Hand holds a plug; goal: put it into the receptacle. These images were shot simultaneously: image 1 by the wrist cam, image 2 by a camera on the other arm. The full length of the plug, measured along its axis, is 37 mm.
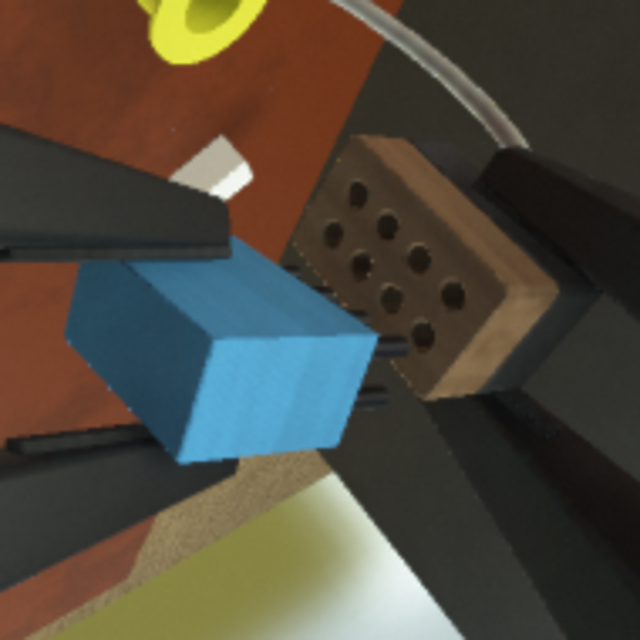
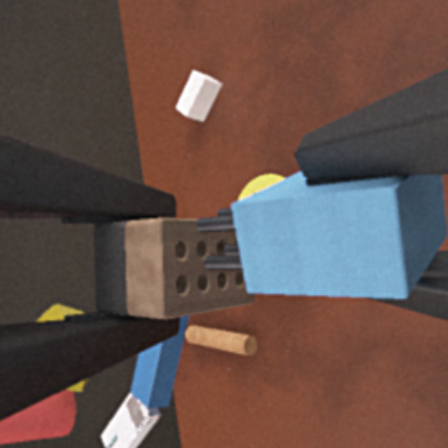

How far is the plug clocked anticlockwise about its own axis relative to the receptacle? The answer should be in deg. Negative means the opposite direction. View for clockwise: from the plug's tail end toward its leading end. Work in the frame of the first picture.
+16
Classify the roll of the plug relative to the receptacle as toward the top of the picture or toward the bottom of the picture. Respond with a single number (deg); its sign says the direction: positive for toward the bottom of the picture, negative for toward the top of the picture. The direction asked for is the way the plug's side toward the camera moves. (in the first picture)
-16
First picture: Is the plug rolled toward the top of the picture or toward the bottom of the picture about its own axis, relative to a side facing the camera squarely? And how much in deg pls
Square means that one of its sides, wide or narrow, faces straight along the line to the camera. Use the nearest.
28° down
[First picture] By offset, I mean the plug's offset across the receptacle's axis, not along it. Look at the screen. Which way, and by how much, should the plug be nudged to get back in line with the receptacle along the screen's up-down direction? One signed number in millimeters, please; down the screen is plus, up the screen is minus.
-10.3 mm
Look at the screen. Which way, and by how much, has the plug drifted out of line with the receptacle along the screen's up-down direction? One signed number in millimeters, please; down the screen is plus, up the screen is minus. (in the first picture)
+10.3 mm
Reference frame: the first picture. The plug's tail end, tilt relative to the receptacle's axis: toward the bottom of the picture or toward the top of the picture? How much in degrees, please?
1° up
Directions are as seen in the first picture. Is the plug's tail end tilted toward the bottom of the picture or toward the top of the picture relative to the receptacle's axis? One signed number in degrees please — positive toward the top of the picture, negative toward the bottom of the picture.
+1
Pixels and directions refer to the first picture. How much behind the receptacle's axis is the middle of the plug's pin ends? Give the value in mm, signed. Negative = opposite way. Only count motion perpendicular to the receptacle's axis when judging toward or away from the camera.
+1.5
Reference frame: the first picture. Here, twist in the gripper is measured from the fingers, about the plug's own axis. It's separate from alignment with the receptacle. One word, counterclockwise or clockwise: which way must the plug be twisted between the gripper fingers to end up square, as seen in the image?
counterclockwise
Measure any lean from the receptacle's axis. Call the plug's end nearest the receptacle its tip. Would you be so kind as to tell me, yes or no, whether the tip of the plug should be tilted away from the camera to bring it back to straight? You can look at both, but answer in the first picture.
Yes
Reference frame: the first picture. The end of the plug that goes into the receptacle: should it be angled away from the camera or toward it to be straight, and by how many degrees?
Away from the camera, 2°
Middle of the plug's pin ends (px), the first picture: (335, 332)
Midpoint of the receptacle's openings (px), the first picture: (387, 263)
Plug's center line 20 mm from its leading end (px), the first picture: (229, 335)
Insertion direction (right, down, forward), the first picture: [0.84, -0.05, 0.53]
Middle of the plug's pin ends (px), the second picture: (233, 228)
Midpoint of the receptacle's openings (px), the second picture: (213, 265)
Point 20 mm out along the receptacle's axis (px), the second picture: (290, 265)
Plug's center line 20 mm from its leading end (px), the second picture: (325, 222)
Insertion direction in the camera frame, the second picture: [-0.68, 0.02, 0.73]
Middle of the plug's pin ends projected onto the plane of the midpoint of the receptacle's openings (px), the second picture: (197, 230)
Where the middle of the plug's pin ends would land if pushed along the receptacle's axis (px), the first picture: (381, 329)
